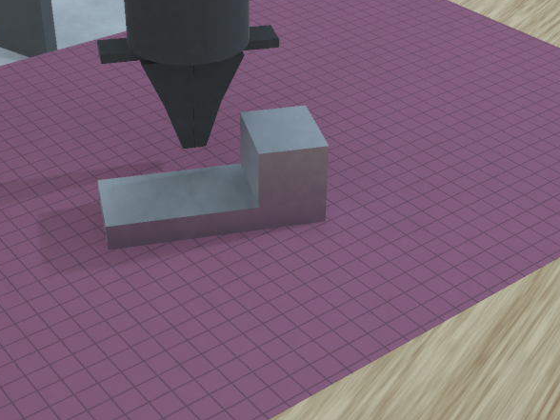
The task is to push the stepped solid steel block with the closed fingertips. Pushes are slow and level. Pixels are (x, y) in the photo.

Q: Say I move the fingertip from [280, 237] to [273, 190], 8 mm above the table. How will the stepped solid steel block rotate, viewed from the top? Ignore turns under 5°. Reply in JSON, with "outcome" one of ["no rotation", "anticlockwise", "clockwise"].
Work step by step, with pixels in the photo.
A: In the photo, it goes mostly up.
The center of mass is at [240, 181]. Projected to the push's height, it's at [240, 195].
The push's line passes right of the center of mass.
Pushing up, right of the center of mass, turns it counterclockwise.
Answer: {"outcome": "anticlockwise"}
